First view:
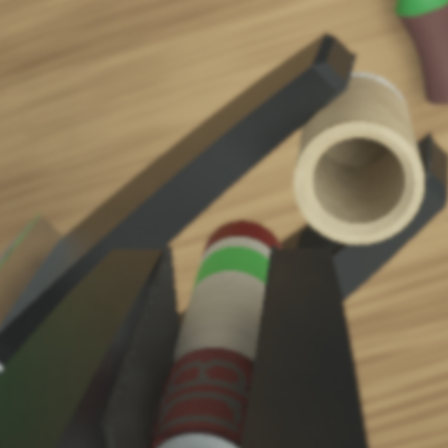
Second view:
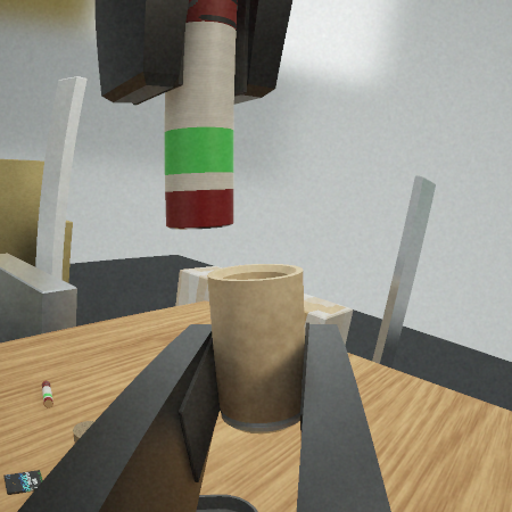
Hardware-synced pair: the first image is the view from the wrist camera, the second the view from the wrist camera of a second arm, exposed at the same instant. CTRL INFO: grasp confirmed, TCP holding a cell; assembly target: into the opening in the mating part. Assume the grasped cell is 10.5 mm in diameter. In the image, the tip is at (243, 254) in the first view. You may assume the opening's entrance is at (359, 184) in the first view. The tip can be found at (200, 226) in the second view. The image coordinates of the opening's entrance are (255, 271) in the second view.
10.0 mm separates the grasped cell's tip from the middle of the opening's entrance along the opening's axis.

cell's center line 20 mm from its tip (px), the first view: (228, 334)
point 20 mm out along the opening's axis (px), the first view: (361, 243)
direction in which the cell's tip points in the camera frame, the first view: [0.02, -0.46, 0.89]
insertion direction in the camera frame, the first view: [0.03, -0.43, 0.90]
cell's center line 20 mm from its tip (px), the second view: (199, 97)
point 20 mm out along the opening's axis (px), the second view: (251, 164)
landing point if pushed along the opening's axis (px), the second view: (204, 290)
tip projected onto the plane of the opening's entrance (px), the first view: (251, 224)
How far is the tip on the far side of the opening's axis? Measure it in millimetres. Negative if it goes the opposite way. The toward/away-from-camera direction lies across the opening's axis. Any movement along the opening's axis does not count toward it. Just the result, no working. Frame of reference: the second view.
-13.8
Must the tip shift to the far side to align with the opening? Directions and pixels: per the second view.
yes
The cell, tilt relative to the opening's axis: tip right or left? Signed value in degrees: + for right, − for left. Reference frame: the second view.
-1
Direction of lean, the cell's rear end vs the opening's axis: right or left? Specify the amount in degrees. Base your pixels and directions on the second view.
1° right
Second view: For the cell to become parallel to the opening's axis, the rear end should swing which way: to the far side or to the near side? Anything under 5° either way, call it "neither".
neither
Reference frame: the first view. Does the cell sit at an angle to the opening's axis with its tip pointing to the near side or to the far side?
near side
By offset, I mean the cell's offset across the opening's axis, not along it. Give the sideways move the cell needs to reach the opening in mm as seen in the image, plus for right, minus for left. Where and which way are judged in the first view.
+14.4 mm
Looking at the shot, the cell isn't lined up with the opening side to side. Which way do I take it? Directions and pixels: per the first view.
Right
